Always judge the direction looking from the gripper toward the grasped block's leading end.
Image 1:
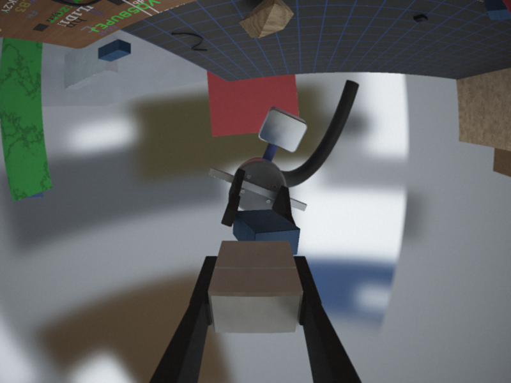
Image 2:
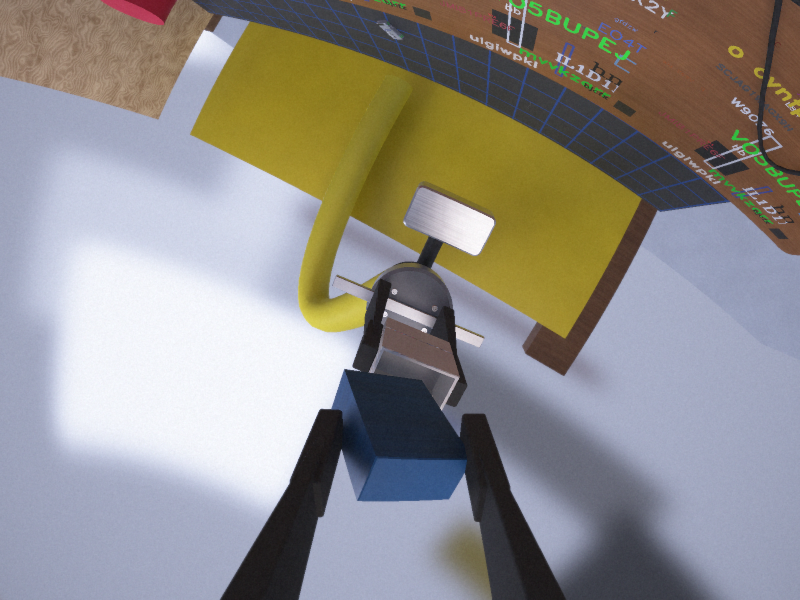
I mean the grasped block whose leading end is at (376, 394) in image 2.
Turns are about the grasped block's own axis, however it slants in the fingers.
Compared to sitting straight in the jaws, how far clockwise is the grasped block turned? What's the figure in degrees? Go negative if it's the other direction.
19
